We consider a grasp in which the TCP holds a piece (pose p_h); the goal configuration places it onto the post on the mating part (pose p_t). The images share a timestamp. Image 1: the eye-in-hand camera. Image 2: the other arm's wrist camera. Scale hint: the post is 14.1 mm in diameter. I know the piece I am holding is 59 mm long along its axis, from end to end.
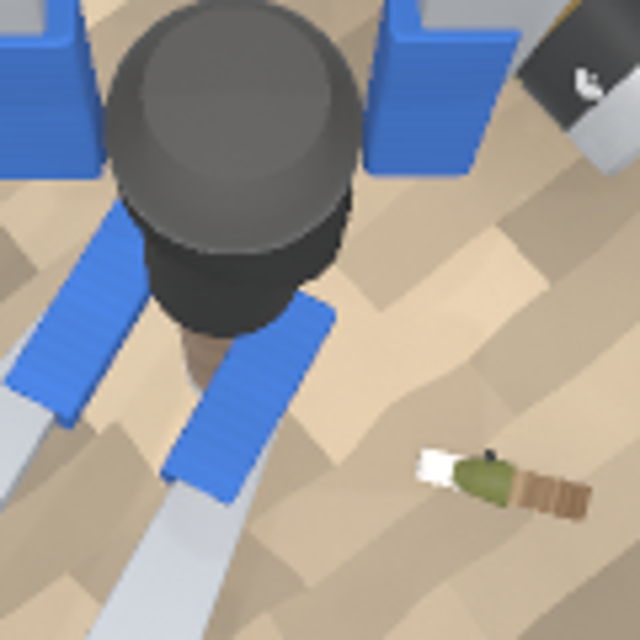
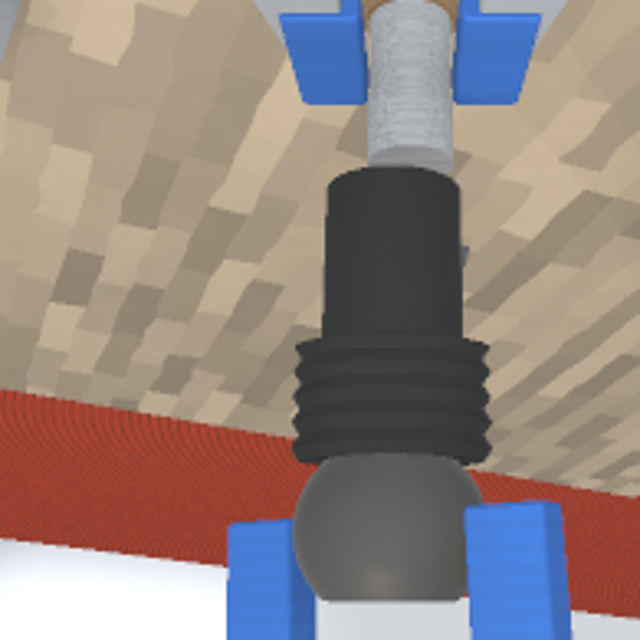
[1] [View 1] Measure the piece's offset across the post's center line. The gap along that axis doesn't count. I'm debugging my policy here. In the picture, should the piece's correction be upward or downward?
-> Upward
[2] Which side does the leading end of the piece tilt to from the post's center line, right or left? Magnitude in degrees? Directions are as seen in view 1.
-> left, 2 degrees
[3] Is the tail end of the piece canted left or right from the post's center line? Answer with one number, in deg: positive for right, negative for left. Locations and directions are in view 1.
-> 2
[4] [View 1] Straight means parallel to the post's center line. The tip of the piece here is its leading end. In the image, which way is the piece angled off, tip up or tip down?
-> Tip down
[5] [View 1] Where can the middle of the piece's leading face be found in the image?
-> [223, 263]
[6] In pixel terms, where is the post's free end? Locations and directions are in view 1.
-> [226, 233]
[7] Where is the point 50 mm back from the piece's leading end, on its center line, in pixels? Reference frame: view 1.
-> [233, 125]
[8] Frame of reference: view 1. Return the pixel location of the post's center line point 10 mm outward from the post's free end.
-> [225, 214]
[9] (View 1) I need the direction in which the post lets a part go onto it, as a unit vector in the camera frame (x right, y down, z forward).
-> [0.01, 0.20, 0.98]
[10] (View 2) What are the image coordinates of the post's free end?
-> [410, 165]
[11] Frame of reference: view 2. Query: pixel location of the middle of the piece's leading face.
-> [393, 190]
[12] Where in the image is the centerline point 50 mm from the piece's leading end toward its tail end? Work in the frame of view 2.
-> [390, 530]
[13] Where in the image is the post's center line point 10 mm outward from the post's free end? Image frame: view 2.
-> [410, 221]
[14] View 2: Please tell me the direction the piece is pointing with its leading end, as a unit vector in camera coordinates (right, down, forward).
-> [0.00, -0.93, 0.36]
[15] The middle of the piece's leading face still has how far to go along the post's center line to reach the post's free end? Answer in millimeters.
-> 7.0 mm
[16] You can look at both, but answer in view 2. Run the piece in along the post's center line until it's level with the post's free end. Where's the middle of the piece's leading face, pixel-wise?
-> [393, 150]
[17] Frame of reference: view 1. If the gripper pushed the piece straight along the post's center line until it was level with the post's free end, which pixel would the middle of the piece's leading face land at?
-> [224, 275]
